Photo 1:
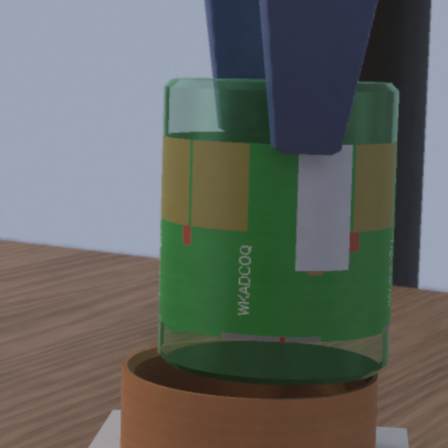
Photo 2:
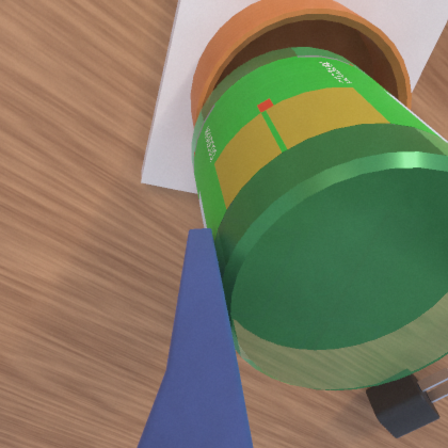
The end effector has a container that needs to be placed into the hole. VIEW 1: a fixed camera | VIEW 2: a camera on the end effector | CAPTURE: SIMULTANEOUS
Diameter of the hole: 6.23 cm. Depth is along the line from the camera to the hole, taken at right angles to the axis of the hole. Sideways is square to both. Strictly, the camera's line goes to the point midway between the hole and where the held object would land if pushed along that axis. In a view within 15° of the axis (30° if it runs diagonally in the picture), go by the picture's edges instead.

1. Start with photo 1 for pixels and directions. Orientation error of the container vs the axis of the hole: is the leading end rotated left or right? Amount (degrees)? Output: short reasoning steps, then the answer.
Leading end at (272, 361)
50 mm back along its center line: (277, 175)
If it were straight, that would be at (278, 175)
The difference has a component of 0.3 px left
At about 3.81 px/mm, that's 0.3 / 3.81 = 0.1 mm
Its back end leans asin(0.1 / 50) = 0° that way
=> 0°
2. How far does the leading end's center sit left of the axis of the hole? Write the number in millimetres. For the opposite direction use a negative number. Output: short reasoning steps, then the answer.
Leading end at (272, 361), hole at (249, 367)
Gap along the axis ≈ 2.9 mm
Pushed straight in, it lands at (271, 372)
Its miss has a component of 22.8 px right
Scale that way ≈ 3.74 px/mm
Offset = 22.8 / 3.74 = 6.1 mm
=> -6.1
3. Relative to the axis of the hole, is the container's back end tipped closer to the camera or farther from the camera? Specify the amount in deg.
Farther, 1°
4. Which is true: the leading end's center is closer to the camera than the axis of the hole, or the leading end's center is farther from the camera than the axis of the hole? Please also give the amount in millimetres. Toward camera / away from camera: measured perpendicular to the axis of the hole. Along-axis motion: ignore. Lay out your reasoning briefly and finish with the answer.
Photo 1: leading end at (272, 361), hole at (249, 367)
Photo 2: leading end at (286, 145), hole at (303, 126)
Let g be the gap along the axis, d the offset away from photo 1's camera, and s the offset to the right in photo 1
s ≈ 6.1 mm
In photo 1 it looks 1.8 mm out along the axis: 0.97 g + 0.23 d = 1.8
In photo 2 it looks -7.5 mm across the axis (right is positive): 0.68 d - 0.73 s = -7.5
Solving: g = 2.9 mm, d = -4.5 mm
=> Closer, 4.5 mm
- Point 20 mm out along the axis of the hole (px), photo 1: (251, 294)
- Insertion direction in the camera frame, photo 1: [-0.02, 0.99, 0.11]
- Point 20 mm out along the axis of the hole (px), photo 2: (319, 152)
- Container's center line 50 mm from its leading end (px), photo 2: (333, 230)
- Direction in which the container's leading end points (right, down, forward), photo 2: [-0.09, -0.58, 0.81]
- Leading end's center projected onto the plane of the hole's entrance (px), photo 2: (284, 141)
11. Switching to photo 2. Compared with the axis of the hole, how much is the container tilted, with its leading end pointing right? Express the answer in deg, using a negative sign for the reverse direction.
-1
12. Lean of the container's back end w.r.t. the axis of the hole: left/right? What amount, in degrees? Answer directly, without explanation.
Right, 1°
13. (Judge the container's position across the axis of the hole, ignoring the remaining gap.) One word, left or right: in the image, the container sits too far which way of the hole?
left
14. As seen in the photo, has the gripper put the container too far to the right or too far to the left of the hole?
It has put it too far to the left.
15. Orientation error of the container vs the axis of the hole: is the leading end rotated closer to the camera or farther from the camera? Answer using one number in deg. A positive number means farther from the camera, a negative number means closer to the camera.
-1
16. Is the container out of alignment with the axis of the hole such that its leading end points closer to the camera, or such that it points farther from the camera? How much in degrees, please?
Closer, 1°
